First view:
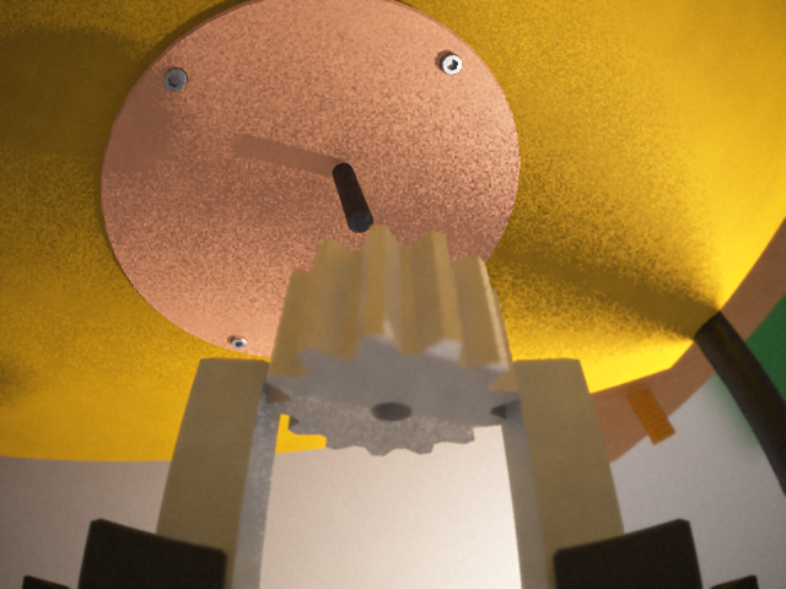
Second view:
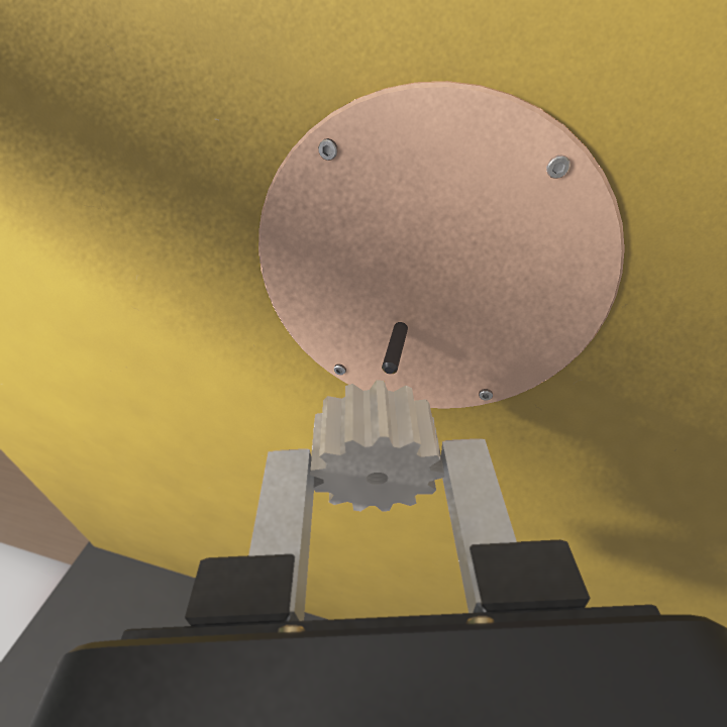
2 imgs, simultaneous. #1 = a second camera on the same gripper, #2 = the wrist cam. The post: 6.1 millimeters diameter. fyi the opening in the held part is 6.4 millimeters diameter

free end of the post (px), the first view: [361, 225]
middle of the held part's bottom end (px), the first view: [391, 310]
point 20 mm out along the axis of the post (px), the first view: [383, 284]
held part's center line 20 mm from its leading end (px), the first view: [391, 408]
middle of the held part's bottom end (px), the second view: [374, 422]
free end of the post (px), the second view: [389, 370]
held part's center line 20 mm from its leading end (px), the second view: [376, 476]
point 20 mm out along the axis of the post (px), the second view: [377, 410]
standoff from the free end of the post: 25.9 mm
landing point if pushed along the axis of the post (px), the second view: [388, 369]
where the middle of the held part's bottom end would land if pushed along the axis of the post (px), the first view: [362, 228]

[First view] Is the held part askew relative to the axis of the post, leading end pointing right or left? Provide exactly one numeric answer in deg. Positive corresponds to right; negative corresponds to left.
15

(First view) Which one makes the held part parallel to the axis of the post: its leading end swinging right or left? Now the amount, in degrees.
left, 15°

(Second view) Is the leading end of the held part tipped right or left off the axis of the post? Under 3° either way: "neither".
left

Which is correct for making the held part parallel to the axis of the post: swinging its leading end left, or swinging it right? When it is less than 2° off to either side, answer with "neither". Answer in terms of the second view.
right
